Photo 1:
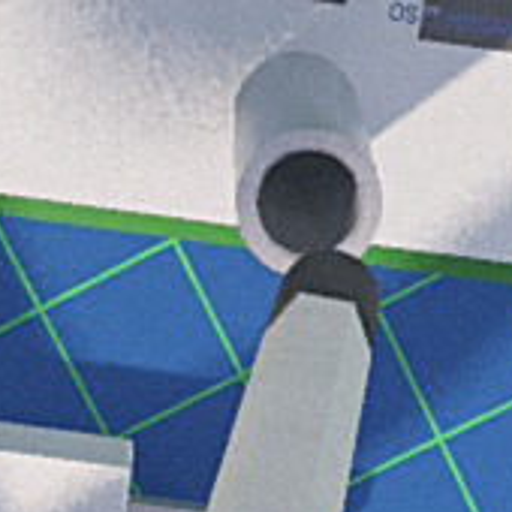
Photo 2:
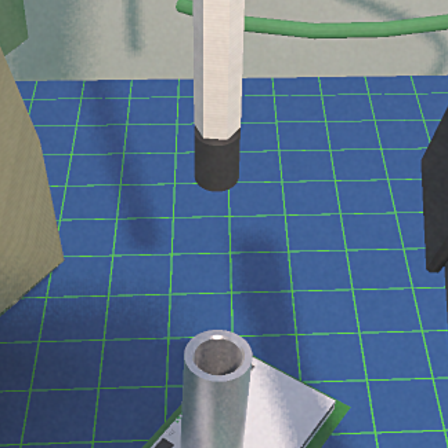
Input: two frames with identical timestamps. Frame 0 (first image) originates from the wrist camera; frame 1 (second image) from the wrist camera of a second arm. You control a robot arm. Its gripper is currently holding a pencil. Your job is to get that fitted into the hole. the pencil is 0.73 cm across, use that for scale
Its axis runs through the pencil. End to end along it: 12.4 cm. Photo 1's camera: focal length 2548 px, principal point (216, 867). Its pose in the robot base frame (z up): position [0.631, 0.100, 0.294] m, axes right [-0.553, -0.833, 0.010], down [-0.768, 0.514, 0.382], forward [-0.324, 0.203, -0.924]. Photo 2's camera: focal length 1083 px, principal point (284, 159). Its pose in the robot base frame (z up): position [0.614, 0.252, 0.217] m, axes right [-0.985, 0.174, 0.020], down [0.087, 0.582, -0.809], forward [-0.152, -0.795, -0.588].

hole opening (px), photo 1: (309, 204)
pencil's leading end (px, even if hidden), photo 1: (329, 296)
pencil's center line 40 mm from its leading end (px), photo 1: (284, 475)
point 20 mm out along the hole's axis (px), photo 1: (317, 259)
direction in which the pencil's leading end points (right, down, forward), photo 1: [0.11, -0.46, 0.88]
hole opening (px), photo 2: (218, 355)
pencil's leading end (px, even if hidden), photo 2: (216, 180)
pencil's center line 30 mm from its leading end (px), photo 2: (218, 36)
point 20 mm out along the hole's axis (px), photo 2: (223, 279)
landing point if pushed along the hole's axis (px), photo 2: (206, 349)
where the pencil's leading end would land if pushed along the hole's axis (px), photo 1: (310, 173)

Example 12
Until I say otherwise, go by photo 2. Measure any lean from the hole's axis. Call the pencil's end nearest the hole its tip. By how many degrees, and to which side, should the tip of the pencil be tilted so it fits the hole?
2° to the left

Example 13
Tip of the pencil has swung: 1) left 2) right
2

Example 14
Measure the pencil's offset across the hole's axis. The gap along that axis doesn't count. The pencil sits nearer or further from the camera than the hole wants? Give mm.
Further, 1.2 mm.

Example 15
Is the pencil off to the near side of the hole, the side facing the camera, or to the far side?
far

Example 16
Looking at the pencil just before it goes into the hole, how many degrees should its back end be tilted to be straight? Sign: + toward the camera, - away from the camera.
-6°

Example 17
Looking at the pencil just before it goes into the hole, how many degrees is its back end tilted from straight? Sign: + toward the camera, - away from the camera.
+6°
